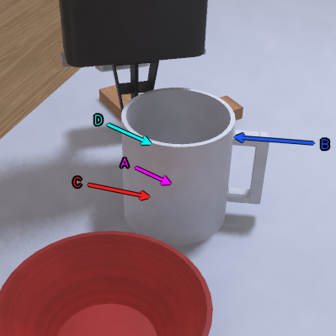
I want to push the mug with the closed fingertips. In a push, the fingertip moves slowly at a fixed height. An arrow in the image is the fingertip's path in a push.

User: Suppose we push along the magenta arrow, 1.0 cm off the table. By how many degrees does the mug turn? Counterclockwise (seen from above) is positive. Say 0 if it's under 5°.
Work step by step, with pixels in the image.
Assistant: The push goes from (136, 167) to (169, 183).
In the image, it goes mostly right.
The center of mass is at (183, 173). Projected to the push's height, it's at (181, 201).
The push's line passes above the center of mass.
Pushing right, above the center of mass, turns it clockwise.
Answer: -18
